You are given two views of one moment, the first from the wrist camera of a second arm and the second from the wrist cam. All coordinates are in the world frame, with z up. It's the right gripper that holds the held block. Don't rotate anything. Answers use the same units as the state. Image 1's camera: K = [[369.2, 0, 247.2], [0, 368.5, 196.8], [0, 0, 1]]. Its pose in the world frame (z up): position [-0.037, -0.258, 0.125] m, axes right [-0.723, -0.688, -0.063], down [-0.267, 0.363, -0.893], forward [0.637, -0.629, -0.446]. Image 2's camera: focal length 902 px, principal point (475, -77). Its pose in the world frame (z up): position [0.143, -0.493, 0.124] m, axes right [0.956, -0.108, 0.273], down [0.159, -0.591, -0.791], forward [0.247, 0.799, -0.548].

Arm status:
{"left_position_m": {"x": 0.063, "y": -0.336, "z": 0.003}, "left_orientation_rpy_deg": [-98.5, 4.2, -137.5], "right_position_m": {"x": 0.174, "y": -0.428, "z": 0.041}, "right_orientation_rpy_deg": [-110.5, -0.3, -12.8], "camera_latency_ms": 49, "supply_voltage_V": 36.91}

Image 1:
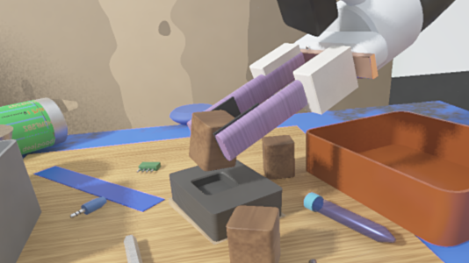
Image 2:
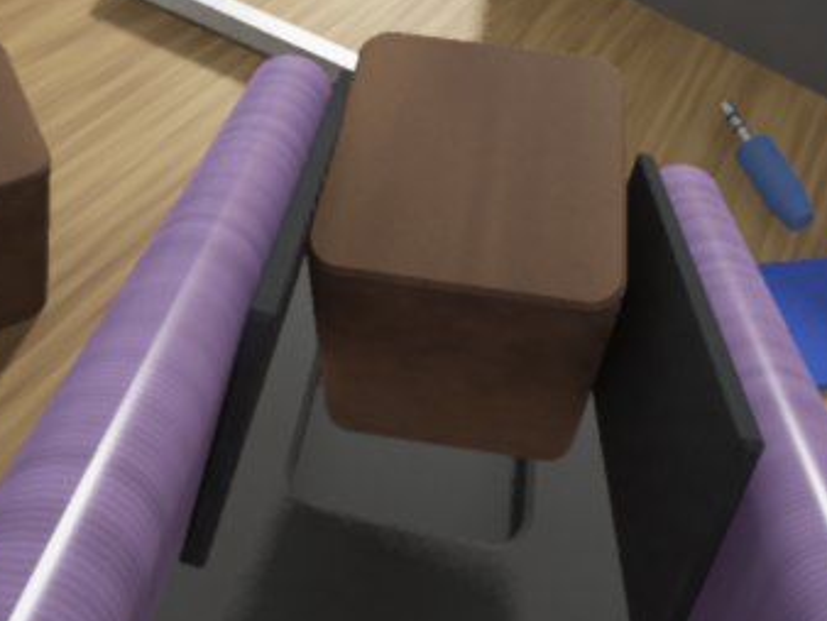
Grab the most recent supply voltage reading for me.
36.91 V
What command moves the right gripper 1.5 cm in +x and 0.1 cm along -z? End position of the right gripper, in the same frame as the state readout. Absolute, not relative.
{"x": 0.189, "y": -0.428, "z": 0.040}
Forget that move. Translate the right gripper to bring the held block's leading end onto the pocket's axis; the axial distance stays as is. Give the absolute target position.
{"x": 0.172, "y": -0.428, "z": 0.041}
